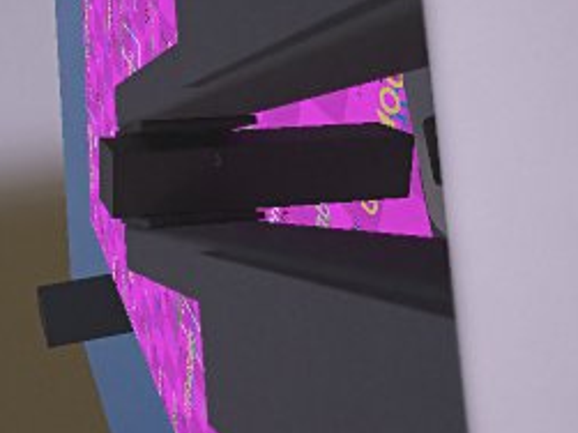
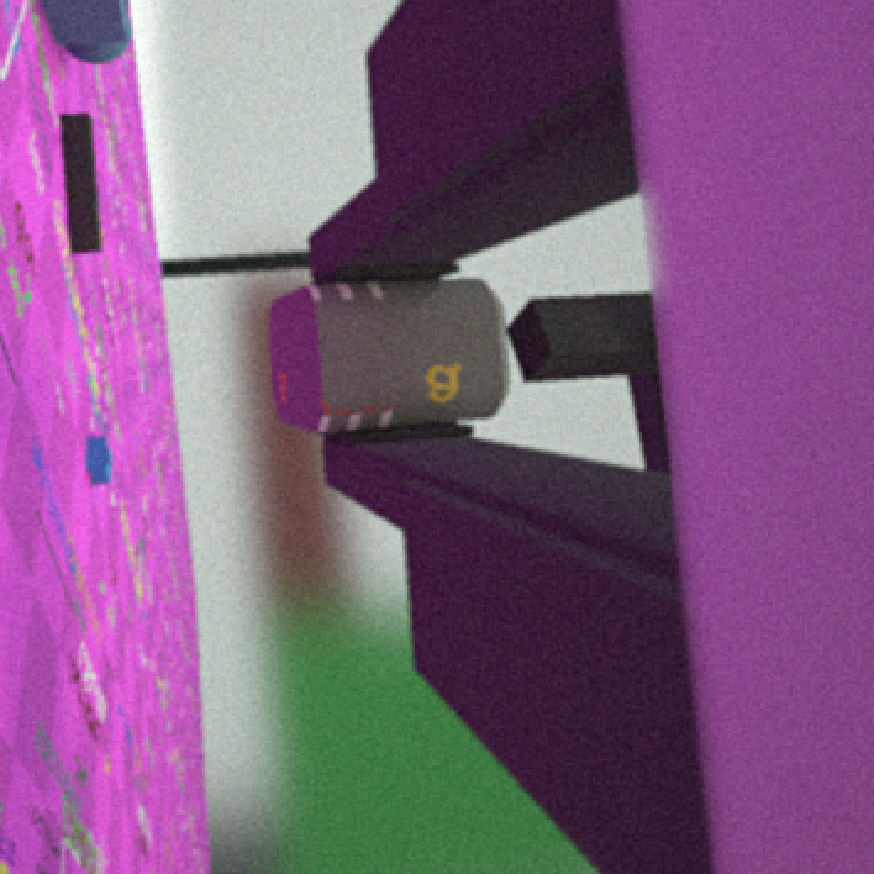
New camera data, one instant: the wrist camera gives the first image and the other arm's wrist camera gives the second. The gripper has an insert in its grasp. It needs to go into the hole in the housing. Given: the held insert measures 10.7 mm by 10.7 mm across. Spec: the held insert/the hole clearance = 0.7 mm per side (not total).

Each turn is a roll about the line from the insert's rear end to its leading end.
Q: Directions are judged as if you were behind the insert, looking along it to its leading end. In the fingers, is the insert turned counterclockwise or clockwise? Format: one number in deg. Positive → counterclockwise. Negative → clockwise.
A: -17.8

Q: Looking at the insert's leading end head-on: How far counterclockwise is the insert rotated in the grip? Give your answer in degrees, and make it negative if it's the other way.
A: +17.8

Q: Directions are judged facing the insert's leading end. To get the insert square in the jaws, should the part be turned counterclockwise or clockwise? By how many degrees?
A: clockwise, 17.8 degrees

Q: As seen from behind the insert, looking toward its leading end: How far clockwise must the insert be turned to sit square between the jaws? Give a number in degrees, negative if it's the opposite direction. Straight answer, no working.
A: -17.8
